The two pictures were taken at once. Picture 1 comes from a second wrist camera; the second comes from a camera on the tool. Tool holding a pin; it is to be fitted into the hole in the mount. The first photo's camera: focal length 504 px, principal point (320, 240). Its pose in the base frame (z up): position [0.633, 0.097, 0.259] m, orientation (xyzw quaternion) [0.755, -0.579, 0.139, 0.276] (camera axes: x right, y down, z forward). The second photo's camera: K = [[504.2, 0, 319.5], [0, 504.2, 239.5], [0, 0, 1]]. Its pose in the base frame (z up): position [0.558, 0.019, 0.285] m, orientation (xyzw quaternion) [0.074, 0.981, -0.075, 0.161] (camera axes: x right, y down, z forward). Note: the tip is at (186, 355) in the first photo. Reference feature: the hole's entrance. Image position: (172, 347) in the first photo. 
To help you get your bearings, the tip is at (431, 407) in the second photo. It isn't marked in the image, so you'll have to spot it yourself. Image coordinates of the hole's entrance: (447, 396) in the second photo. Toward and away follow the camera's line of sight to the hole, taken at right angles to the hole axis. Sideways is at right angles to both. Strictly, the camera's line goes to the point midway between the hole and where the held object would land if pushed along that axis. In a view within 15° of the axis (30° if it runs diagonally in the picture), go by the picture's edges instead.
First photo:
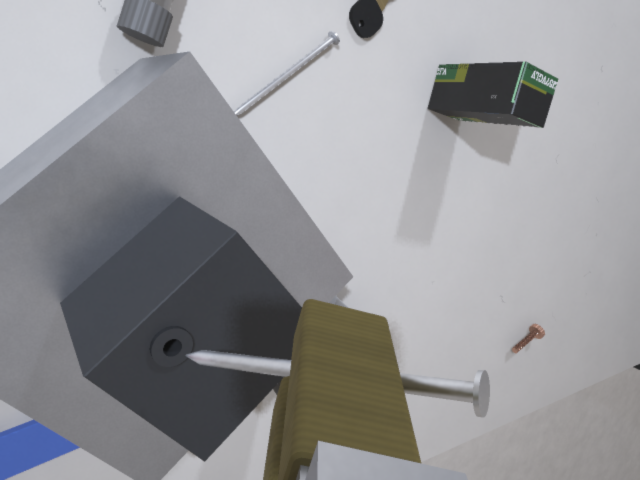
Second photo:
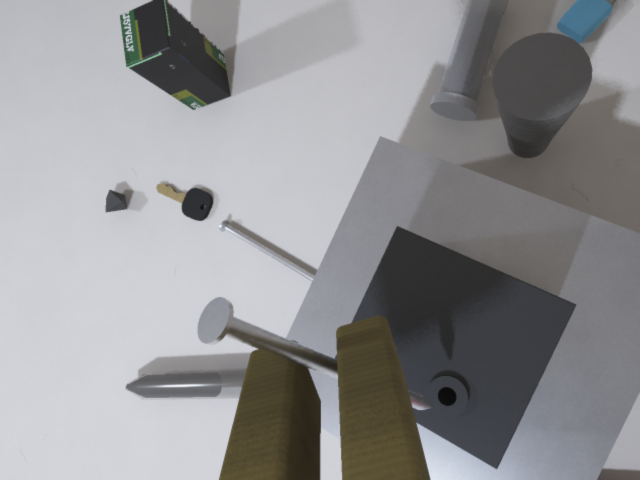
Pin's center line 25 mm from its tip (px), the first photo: (261, 365)
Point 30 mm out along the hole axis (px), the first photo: (210, 402)
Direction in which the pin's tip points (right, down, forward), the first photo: [-0.85, 0.03, 0.52]
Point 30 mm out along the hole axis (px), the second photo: (435, 417)
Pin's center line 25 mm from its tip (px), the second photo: (379, 386)
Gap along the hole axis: 12 mm
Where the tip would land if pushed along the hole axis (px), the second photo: (436, 399)
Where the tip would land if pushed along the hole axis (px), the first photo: (173, 337)

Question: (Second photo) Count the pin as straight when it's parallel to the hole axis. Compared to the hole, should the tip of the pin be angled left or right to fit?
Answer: Left.

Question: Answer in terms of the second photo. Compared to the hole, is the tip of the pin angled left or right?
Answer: Right.

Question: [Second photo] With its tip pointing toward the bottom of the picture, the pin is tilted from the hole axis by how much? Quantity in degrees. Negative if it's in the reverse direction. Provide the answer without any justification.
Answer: 19

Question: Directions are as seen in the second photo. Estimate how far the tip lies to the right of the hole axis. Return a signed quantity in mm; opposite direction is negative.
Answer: -3

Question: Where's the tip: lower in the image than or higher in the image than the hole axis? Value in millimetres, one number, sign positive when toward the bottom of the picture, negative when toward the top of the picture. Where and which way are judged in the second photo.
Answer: 1

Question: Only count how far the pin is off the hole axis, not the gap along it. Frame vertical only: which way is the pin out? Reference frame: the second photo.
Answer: Toward the bottom

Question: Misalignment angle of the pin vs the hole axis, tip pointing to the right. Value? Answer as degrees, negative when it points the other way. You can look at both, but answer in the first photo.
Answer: -30

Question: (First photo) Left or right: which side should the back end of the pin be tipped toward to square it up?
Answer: Left

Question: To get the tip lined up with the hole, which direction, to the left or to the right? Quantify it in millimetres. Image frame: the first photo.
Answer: 2 mm left

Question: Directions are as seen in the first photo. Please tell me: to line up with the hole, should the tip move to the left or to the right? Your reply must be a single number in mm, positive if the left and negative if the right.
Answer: 2
